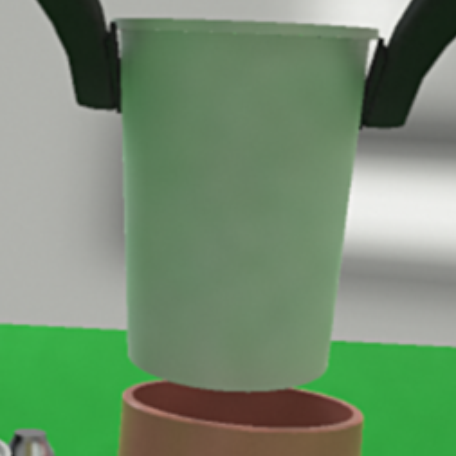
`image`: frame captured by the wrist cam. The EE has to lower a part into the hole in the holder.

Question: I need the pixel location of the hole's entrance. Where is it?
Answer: [241, 401]
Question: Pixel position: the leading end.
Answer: [226, 355]
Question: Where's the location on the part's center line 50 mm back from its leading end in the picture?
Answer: [240, 102]
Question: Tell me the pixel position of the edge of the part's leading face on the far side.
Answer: [229, 326]
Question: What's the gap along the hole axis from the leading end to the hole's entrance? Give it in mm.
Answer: 8.1 mm
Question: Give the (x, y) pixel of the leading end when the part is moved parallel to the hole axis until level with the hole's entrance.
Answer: [223, 396]
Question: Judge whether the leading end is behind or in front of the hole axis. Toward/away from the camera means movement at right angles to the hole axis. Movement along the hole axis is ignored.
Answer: behind
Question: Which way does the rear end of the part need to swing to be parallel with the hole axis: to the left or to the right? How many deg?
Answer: right, 1°
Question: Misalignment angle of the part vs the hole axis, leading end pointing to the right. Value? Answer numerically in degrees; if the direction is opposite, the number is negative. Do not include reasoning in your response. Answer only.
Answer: 1
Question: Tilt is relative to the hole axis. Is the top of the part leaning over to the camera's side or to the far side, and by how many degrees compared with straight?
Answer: To the camera's side, 10 degrees.
